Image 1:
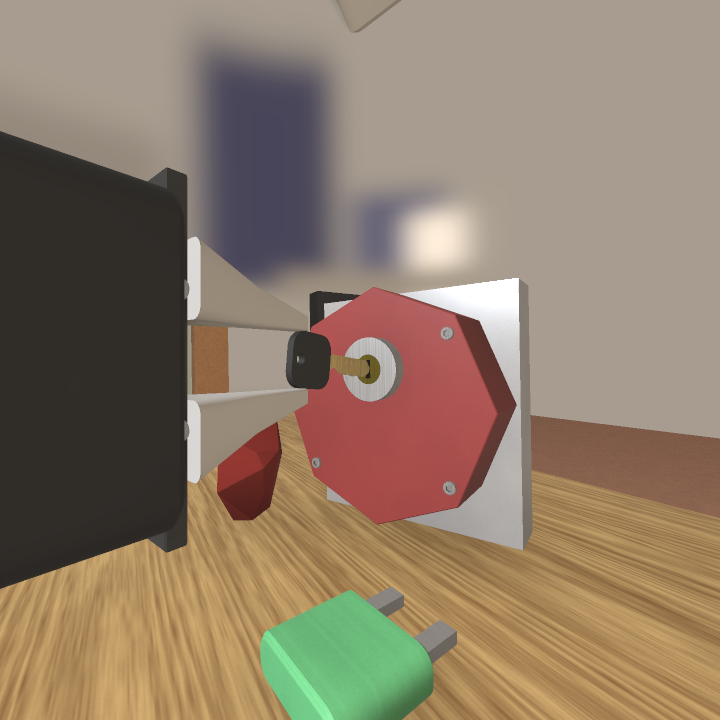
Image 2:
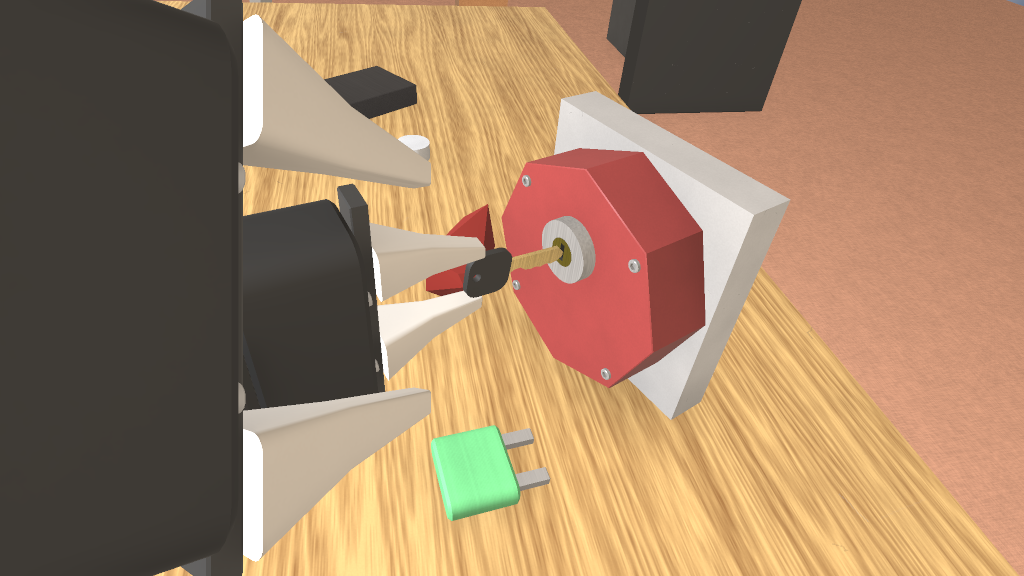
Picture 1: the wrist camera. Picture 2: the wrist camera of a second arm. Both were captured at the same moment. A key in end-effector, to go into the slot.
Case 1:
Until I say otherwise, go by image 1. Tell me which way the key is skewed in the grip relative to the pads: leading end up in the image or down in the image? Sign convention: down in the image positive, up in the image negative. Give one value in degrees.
6
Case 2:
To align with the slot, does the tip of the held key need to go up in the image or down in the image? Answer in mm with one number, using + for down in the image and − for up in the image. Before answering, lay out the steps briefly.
Leading end at [367, 369], slot at [367, 369]
Gap along the axis ≈ 0.3 mm
Pushed straight in, it lands at [367, 369]
Its miss has a component of 0.3 px down in the image
Scale that way ≈ 2.15 px/mm
Offset = 0.3 / 2.15 = 0.1 mm
Answer: -0.1
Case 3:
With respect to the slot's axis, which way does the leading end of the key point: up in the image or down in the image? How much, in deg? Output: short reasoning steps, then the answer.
Leading end at [367, 369]
50 mm back along its center line: [290, 357]
If it were straight, that would be at [289, 373]
The difference has a component of 15.6 px up in the image
At about 2.81 px/mm, that's 15.6 / 2.81 = 5.6 mm
Its rear end leans asin(5.6 / 50) = 6° that way, so its leading end points down in the image
Answer: down, 6°
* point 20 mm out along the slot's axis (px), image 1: [341, 370]
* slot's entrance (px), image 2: [561, 252]
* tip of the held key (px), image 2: [561, 252]
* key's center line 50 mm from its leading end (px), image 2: [467, 278]
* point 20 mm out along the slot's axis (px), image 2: [525, 265]
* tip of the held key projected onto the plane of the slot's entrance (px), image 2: [561, 252]
